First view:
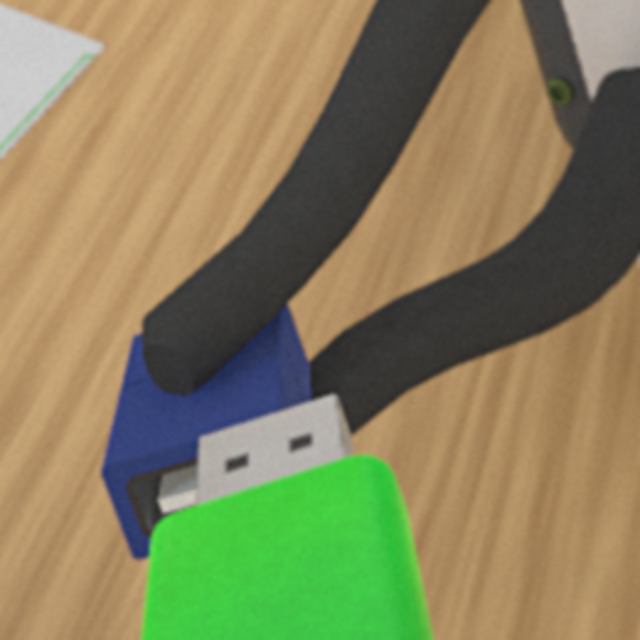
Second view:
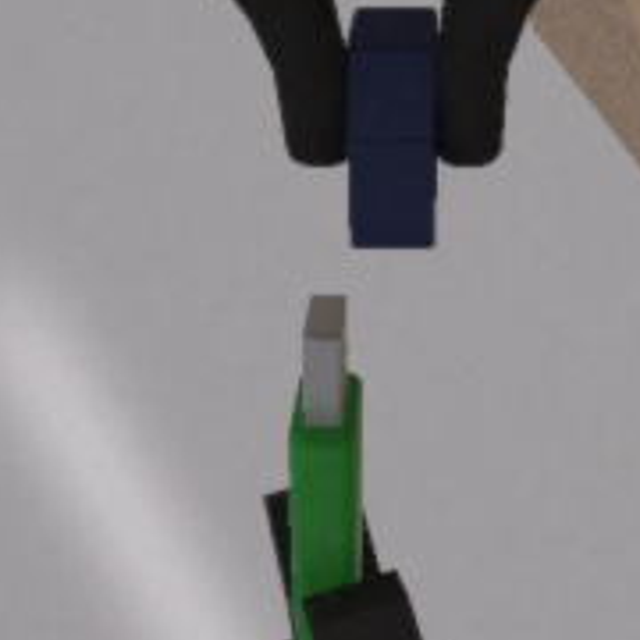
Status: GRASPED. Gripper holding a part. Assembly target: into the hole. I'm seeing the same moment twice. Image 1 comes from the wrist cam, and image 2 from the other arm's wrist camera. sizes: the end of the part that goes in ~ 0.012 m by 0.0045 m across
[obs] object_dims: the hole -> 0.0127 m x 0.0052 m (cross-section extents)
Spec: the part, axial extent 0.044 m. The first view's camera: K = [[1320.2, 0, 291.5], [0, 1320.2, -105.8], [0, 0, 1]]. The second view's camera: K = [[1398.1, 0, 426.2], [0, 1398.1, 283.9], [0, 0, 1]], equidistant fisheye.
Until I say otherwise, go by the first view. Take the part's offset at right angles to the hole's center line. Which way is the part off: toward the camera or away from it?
Toward the camera, 11 mm.

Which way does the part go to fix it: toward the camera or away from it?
Away from the camera, 11 mm.

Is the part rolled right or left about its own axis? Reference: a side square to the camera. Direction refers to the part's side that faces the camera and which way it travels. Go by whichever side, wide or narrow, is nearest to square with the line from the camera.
left

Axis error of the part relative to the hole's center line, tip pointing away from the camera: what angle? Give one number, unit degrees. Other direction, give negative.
2

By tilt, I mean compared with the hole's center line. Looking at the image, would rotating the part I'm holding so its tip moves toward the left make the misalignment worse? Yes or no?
Yes

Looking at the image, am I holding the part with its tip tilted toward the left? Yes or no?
Yes

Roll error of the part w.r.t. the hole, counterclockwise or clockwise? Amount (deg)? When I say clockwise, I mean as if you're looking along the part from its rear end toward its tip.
0°

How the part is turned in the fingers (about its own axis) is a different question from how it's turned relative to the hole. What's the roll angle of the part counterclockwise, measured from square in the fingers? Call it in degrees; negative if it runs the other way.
18

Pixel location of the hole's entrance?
[207, 489]

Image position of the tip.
[275, 438]

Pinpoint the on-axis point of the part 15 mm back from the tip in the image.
[281, 553]

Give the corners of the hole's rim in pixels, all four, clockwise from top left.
[131, 483], [264, 445], [282, 494], [150, 532]

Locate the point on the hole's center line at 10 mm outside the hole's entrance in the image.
[199, 563]

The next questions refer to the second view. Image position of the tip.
[324, 314]

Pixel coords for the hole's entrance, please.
[394, 217]

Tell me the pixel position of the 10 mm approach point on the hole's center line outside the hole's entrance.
[395, 291]

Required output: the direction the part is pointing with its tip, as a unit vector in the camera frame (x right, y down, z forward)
[0.02, -0.91, -0.40]

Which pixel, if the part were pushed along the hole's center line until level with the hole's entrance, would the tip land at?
[322, 249]

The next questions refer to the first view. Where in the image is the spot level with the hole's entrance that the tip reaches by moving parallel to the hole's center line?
[276, 383]
